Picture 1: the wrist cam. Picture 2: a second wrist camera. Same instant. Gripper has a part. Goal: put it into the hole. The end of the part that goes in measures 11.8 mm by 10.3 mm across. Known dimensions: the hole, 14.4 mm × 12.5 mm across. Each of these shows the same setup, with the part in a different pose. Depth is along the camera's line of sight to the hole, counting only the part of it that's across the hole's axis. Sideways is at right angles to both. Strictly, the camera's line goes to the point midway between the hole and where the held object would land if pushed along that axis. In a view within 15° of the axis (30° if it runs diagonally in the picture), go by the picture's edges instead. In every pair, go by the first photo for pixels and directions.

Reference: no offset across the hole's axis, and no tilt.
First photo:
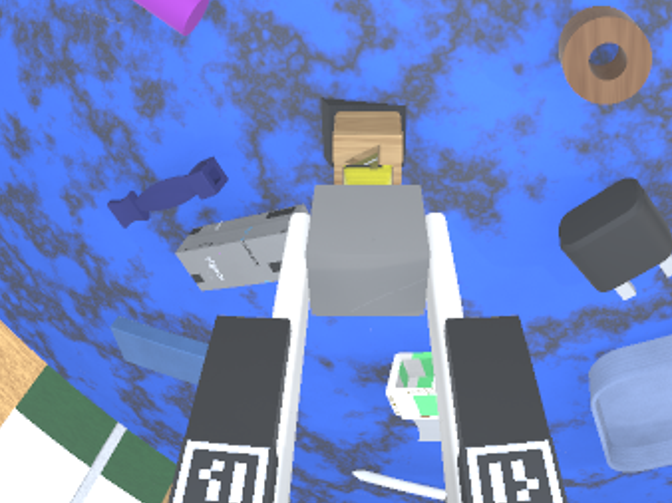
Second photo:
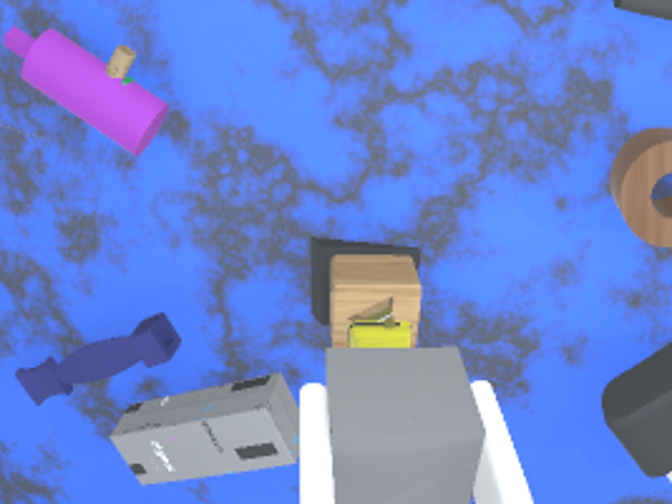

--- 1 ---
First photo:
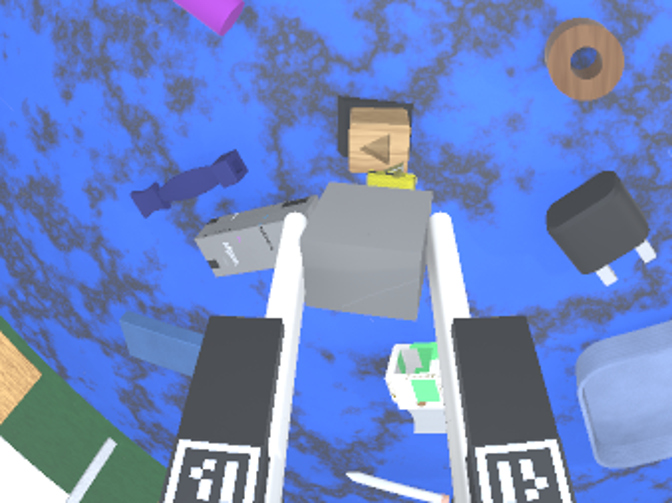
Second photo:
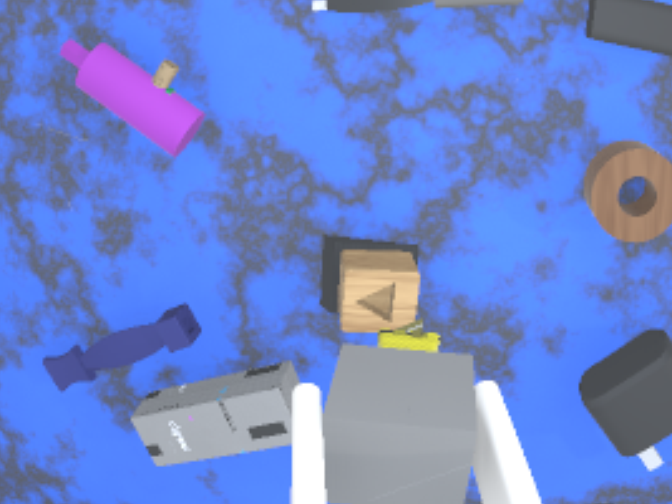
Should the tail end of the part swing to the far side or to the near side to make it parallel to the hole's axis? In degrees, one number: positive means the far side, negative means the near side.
1

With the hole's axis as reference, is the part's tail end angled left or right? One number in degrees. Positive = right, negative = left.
-11

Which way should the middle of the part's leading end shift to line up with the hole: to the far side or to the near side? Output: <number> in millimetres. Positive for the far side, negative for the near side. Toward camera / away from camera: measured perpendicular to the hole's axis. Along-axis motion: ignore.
4.2

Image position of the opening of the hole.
(379, 149)

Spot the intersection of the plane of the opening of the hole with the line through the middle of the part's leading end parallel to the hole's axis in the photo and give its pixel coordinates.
(390, 139)

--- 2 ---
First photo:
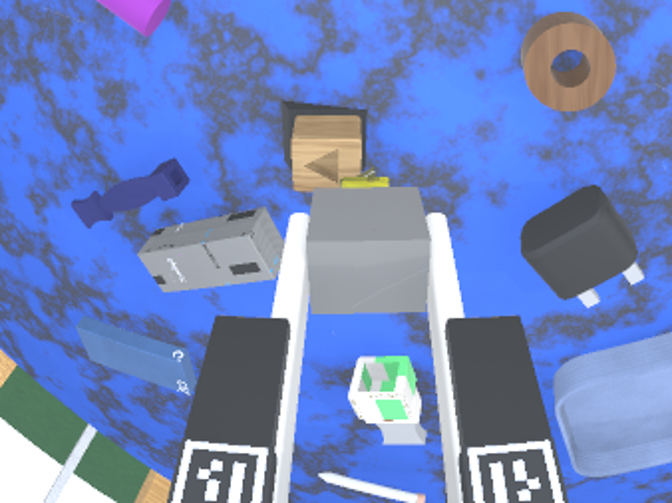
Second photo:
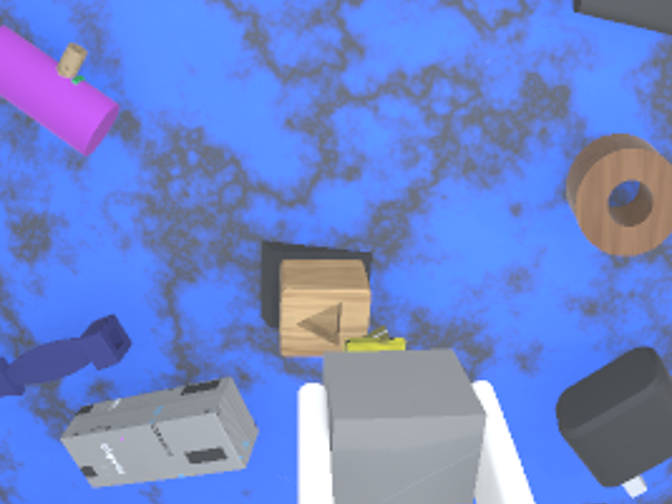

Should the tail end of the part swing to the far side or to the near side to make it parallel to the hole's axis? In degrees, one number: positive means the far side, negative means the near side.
9

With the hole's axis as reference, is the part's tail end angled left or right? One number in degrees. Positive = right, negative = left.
-1

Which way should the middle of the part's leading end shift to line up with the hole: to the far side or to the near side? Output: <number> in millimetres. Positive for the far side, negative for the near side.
-5.5

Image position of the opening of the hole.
(326, 166)

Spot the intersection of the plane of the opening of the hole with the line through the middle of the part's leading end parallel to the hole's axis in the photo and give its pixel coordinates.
(364, 179)

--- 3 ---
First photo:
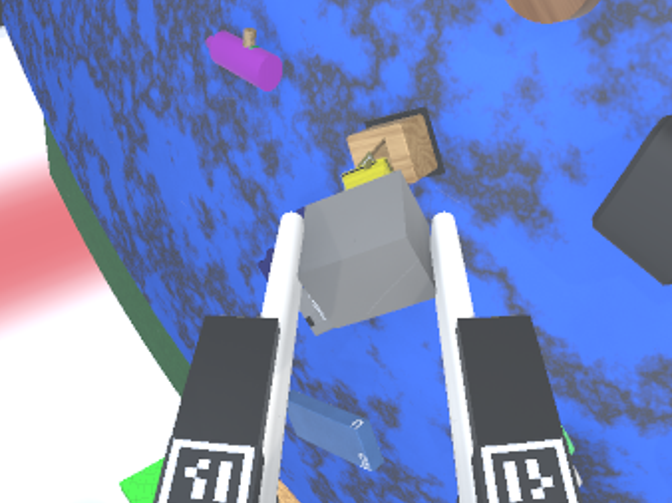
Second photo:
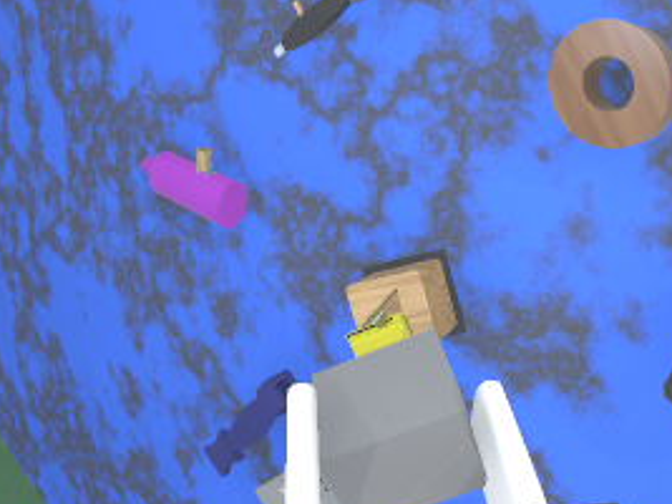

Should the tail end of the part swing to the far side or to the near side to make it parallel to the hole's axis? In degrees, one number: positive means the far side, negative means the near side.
20

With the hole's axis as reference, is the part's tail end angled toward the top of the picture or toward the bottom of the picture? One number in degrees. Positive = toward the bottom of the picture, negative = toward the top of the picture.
28

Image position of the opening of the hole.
(380, 159)

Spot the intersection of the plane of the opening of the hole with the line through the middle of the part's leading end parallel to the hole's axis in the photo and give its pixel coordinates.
(380, 159)

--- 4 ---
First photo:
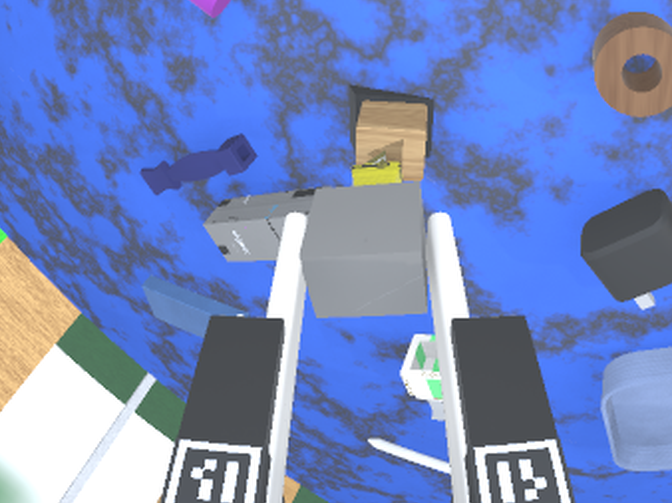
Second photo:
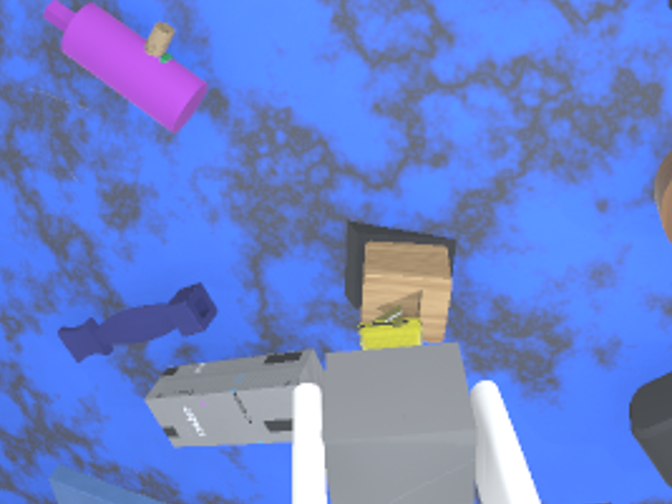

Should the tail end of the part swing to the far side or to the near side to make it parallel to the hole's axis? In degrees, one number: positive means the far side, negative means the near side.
5

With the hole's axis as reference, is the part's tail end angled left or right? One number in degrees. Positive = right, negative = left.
2

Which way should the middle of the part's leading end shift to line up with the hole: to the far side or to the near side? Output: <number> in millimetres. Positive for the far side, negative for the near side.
-2.7

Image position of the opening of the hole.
(390, 155)

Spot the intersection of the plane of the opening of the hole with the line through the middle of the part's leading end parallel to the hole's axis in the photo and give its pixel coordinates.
(378, 160)

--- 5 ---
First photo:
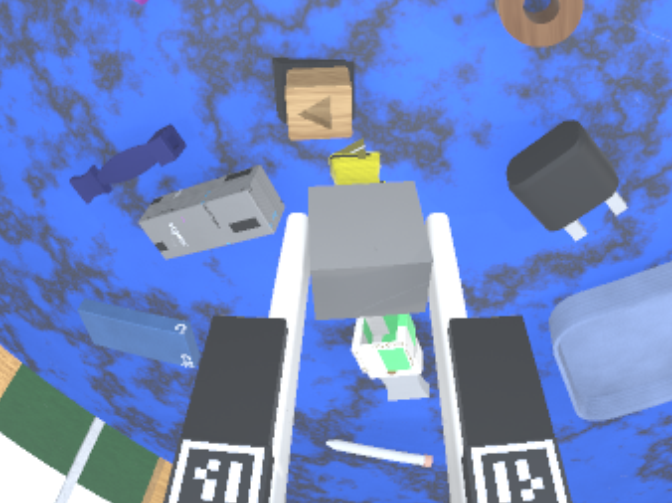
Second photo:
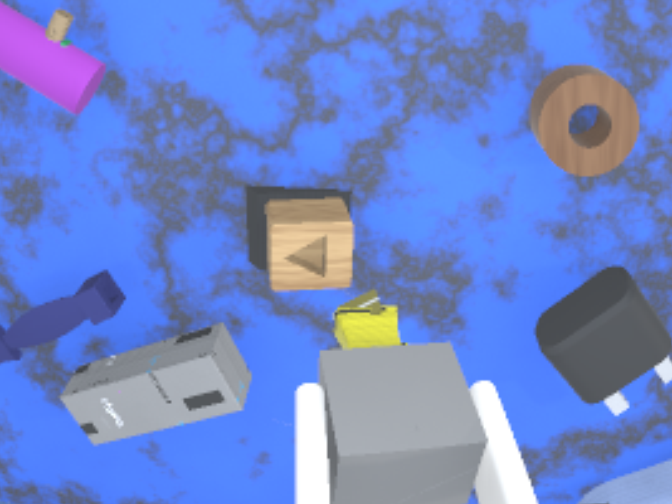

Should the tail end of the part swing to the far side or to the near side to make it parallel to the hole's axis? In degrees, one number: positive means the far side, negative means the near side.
-8

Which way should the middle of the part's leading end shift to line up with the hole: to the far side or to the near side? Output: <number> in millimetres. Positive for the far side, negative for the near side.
-5.2

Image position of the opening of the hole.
(319, 114)

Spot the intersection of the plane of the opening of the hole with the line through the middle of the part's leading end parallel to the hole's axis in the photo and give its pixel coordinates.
(349, 123)
